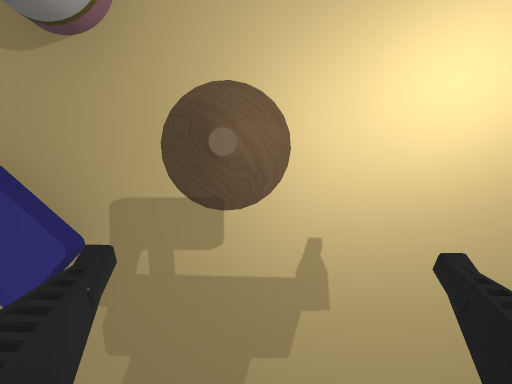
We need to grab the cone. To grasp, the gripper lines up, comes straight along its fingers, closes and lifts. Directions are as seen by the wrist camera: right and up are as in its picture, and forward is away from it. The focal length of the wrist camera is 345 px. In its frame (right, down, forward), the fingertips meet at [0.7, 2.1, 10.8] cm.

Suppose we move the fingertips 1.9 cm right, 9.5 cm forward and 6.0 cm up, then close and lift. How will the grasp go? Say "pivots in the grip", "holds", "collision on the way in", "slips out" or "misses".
collision on the way in

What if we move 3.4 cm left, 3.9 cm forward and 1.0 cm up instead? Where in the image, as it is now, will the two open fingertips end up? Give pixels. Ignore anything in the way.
[73, 212] and [309, 219]

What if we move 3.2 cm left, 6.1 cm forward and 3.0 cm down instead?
[100, 293] and [305, 297]

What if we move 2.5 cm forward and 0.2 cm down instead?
[142, 246] and [401, 252]
